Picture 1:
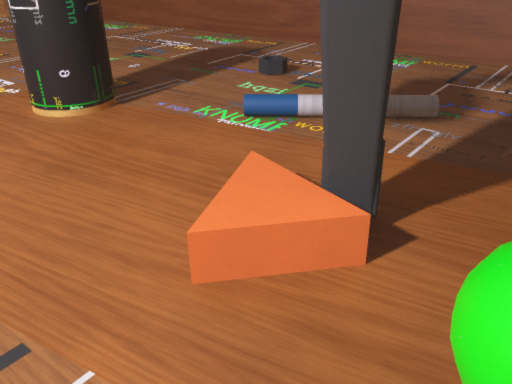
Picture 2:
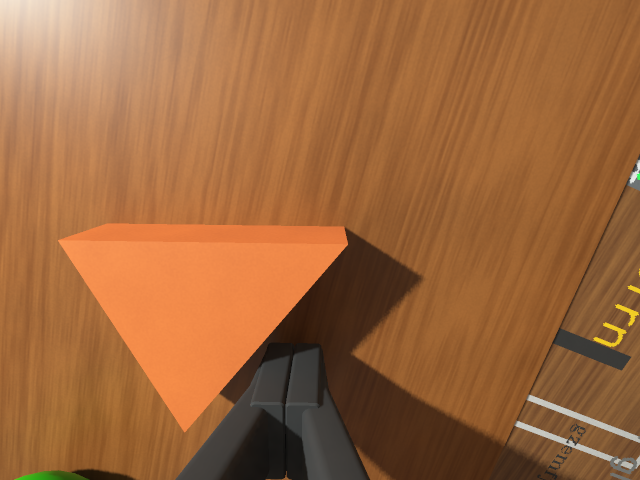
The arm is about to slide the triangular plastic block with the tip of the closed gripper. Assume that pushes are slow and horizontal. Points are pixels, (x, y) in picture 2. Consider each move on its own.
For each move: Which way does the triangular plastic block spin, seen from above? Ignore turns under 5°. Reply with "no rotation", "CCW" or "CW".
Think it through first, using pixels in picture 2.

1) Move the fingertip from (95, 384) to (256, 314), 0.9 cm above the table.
Center of mass: (208, 296)
Looking along the push, its line passes 1.3 cm right of the center of mass.
Pushing on the right turns it counterclockwise.
Answer: CCW

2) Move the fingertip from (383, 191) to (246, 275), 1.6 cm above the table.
Center of mass: (208, 296)
The line of the push goes through the center of mass.
The fingertip meets that side 57° from head-on, so it slides along it, and the force ends up left of the center of mass.
That turns it clockwise.
Answer: CW

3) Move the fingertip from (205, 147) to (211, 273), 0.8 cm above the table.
Center of mass: (208, 296)
The line of the push goes through the center of mass.
That leaves almost no lever to turn it.
Answer: no rotation
